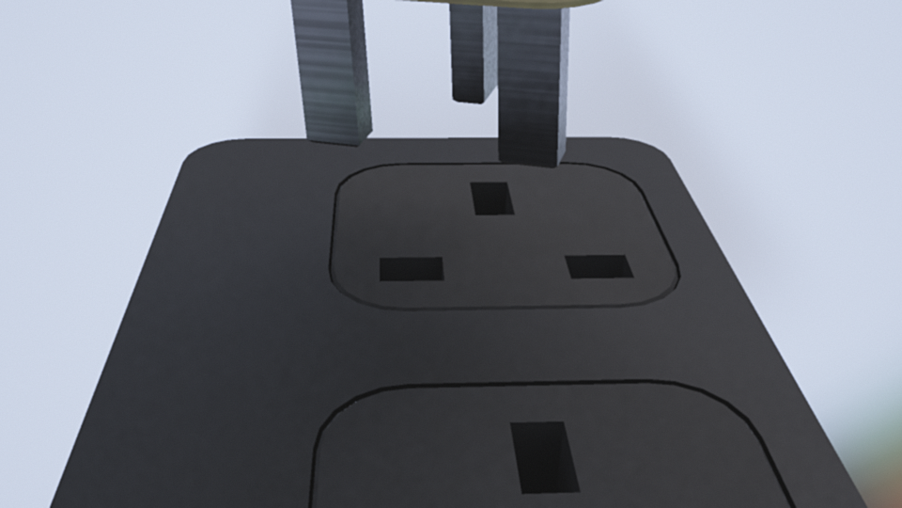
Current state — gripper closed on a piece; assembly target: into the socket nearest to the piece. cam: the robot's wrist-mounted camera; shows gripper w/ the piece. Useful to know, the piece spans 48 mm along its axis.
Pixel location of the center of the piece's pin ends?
(459,116)

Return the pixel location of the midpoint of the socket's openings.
(497,226)

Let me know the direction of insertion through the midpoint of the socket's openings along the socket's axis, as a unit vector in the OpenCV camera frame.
[-0.02, 0.85, 0.53]

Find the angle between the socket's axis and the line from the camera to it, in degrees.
60

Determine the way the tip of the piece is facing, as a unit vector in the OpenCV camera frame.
[0.03, 0.86, 0.51]

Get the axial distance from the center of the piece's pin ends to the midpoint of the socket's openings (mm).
15

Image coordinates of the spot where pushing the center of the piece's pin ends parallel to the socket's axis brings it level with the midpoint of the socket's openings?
(456,227)

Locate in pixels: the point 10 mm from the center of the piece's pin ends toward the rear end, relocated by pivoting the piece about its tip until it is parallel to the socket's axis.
(462,32)

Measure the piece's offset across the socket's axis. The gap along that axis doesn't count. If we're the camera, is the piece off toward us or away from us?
toward us

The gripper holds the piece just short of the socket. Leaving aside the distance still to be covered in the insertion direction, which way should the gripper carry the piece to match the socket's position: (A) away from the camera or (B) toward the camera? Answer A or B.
A

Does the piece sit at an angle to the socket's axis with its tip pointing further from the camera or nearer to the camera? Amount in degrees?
1 degree nearer

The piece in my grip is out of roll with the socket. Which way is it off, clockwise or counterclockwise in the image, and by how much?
Clockwise, by 21°.

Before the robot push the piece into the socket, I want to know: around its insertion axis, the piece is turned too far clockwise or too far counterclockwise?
Too far clockwise

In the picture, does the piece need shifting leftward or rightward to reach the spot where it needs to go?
It needs shifting rightward.
